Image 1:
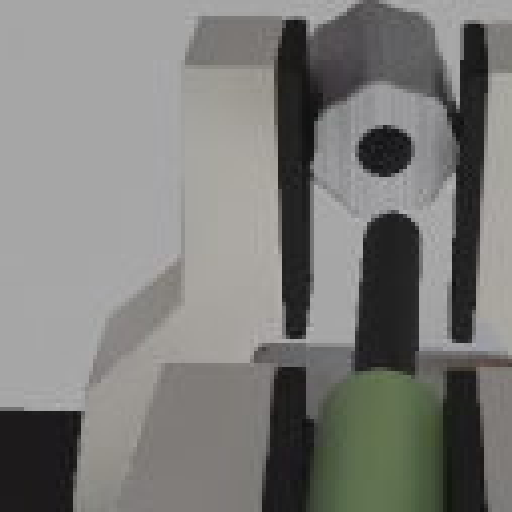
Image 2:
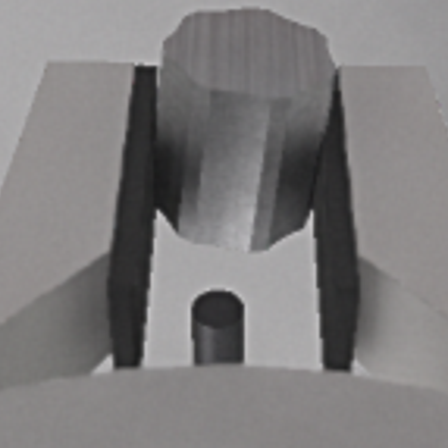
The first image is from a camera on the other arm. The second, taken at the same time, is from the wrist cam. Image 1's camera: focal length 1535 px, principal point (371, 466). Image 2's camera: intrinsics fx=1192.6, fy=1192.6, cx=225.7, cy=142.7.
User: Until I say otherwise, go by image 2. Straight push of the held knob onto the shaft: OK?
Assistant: Not yet. Tilt the held knob's back end 5.6 degrees left and 3.3 degrees toward the camera, pivoting on its leading end. Move the held knob 1.1 mm left and 2.7 mm toward the camera. Then push it straight on.
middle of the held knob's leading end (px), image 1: (385, 151)
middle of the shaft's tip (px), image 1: (392, 237)
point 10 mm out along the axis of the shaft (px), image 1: (395, 185)
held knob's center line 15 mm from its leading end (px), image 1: (376, 77)
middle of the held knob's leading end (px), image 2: (230, 202)
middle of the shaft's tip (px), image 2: (218, 308)
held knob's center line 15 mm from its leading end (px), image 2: (248, 69)
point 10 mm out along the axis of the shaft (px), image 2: (218, 235)
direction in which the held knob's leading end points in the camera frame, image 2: [-0.10, 0.81, 0.57]
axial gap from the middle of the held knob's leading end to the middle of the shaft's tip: 11.7 mm
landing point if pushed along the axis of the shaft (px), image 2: (229, 289)
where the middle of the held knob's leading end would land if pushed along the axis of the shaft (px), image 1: (381, 211)

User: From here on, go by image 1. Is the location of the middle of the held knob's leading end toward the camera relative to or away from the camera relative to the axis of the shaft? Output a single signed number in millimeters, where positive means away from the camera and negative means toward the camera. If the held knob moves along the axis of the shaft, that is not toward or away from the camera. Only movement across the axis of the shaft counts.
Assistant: -2.7

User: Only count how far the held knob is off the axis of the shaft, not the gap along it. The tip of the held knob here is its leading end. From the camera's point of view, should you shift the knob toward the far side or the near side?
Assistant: The far side
